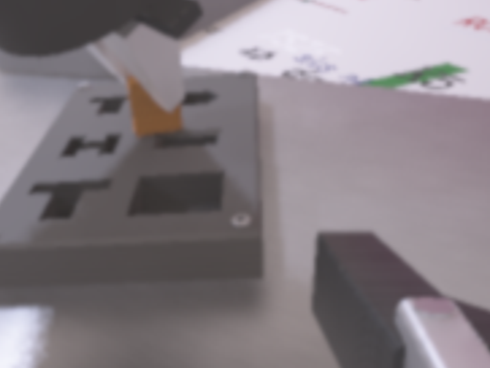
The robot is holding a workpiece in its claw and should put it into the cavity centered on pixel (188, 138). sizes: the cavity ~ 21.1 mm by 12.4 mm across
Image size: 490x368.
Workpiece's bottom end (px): [158, 129]
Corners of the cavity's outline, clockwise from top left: [161, 134], [217, 130], [216, 142], [158, 146]
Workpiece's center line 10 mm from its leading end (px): [154, 104]
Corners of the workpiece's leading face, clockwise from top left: [133, 128], [179, 121], [183, 129], [136, 137]
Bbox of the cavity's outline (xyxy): [158, 130, 217, 146]
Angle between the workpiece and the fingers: 32.2 deg
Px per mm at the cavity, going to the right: 2.7
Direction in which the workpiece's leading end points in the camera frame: [0.12, 0.88, 0.46]
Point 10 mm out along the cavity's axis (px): [185, 112]
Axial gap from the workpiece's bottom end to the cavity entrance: 1 mm
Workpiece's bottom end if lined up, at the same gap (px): [188, 135]
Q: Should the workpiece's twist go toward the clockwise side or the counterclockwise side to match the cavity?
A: clockwise
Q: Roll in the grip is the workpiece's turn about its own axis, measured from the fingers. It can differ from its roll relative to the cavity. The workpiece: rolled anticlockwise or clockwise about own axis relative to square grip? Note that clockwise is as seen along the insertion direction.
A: Clockwise
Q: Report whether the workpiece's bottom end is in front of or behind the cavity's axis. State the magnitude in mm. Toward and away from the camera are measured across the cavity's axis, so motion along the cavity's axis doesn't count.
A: Hard to tell from this view: probably between 8 mm behind and 20 mm behind. A closer look or another angle would help.
